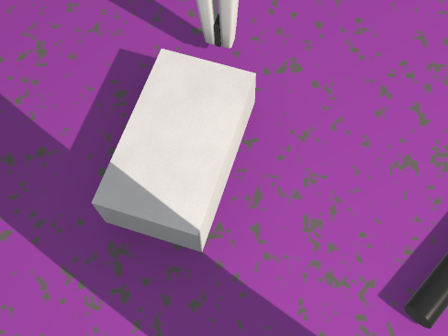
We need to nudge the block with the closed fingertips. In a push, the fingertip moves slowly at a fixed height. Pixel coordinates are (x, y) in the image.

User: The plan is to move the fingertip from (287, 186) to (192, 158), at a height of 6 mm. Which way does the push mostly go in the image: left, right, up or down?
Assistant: left

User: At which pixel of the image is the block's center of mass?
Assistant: (181, 147)

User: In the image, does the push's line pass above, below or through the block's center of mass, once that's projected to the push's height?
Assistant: Through it

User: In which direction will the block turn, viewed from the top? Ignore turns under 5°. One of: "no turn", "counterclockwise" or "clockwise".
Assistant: no turn
